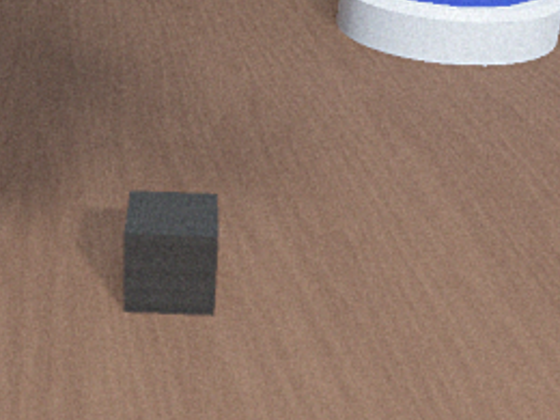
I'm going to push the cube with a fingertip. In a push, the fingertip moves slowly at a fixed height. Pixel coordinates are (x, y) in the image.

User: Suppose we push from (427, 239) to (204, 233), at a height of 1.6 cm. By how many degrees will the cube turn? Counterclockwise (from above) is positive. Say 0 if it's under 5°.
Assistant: 0
